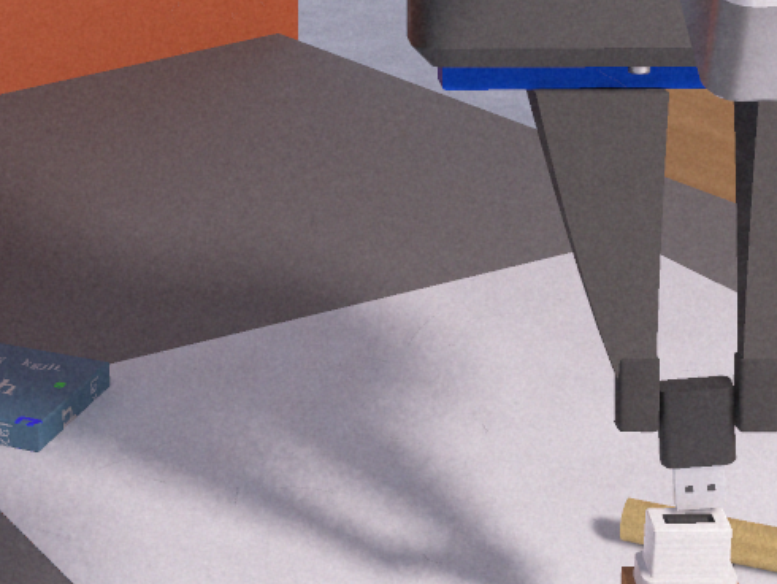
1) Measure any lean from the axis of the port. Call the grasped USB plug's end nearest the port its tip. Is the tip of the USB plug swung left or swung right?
It's swung right.
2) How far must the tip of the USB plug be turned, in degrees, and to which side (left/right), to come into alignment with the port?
6 degrees, left
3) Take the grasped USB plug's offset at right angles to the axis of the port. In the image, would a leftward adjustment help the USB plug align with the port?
Yes
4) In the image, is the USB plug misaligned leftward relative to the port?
No
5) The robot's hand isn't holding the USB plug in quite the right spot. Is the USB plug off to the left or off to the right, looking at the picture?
It's off to the right.
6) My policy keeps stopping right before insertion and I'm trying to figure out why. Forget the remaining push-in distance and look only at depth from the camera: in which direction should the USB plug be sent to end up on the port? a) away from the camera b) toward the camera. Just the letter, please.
b
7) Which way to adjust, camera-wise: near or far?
Near.
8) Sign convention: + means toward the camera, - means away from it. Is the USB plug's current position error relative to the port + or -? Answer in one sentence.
The error is -.
